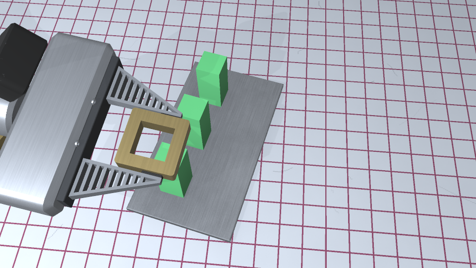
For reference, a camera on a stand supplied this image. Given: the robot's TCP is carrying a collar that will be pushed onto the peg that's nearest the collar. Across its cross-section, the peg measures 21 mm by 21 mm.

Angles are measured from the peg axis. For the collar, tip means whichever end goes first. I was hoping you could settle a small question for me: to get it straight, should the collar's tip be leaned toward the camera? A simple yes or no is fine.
Yes
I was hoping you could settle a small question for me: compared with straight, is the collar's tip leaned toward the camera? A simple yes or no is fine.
No
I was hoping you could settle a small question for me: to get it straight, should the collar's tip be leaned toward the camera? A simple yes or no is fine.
Yes
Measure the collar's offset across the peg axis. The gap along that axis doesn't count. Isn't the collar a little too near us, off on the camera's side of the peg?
No
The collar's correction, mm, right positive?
8.3 mm
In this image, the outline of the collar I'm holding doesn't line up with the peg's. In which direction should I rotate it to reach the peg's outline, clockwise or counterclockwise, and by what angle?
Clockwise, 4°.
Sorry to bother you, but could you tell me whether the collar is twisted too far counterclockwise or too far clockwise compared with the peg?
Counterclockwise
